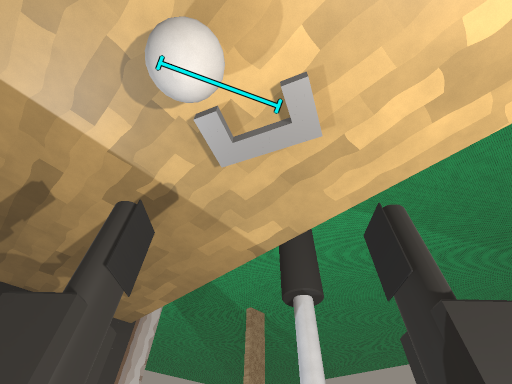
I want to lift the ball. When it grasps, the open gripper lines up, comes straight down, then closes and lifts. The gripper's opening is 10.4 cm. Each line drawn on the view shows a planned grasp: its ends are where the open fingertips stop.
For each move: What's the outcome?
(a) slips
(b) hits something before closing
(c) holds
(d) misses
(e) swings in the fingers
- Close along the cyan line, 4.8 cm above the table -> b
